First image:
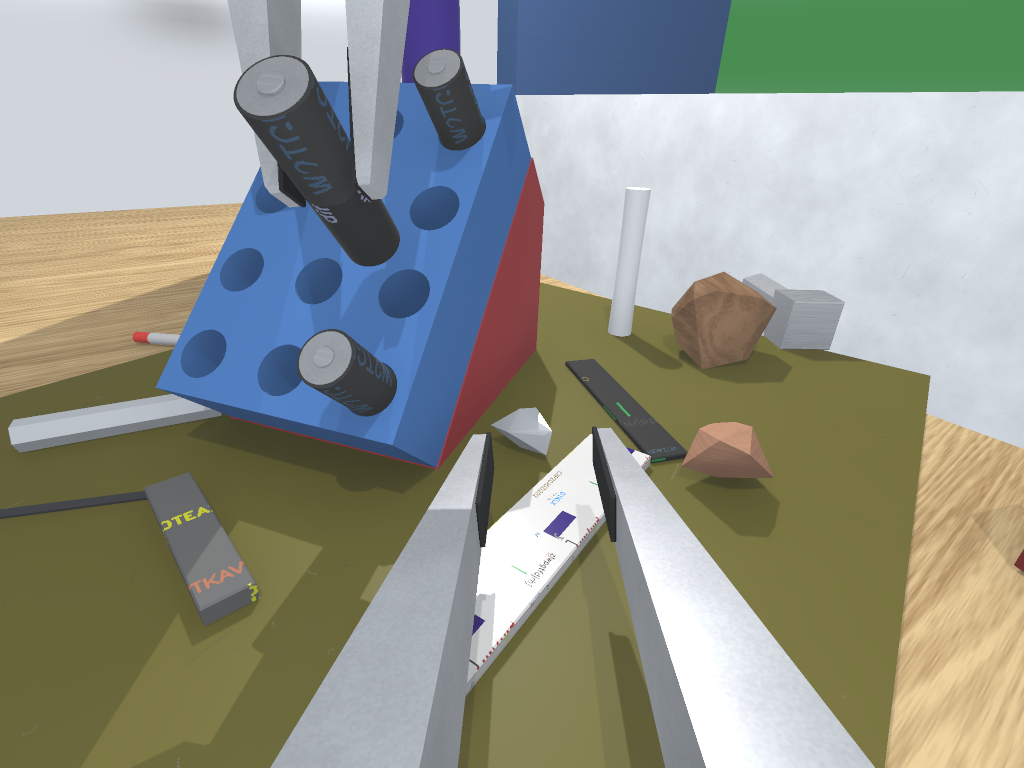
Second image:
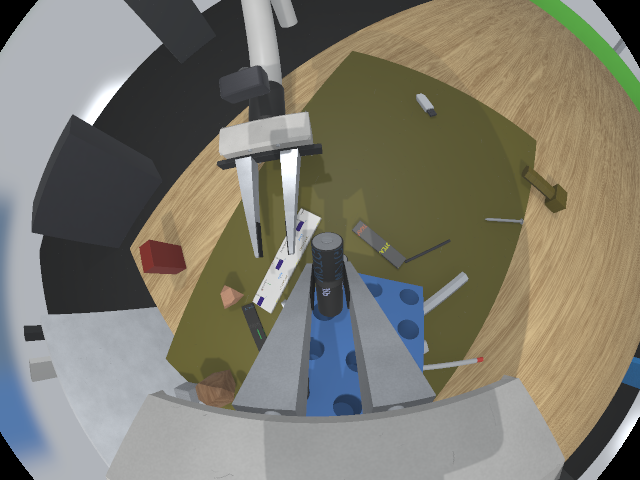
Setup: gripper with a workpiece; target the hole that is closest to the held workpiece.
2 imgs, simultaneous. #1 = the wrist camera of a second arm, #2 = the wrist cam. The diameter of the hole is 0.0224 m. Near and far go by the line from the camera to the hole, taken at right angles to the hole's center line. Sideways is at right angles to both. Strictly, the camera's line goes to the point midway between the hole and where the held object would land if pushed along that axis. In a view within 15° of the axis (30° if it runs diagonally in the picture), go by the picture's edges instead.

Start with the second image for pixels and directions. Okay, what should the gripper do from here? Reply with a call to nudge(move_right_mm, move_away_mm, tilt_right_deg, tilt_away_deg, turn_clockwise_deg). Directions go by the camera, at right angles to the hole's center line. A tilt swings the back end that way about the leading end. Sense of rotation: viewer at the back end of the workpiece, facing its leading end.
nudge(-5.0, 10.0, 6, -1, 0)
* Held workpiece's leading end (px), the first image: (373, 242)
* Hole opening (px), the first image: (403, 293)
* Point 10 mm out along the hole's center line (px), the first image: (393, 280)
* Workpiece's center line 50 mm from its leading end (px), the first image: (310, 144)
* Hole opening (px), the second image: (324, 311)
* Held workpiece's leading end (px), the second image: (330, 307)
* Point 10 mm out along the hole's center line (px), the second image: (325, 304)
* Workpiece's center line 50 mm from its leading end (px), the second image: (328, 263)
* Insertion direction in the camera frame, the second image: [-0.03, 0.78, 0.62]
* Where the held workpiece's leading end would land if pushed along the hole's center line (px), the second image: (328, 320)
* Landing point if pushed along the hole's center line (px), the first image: (396, 272)
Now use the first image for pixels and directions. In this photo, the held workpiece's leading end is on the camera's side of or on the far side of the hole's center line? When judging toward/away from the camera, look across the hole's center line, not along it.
Far side
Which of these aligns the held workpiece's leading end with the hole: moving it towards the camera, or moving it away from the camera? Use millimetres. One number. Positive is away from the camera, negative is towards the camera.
-10.6
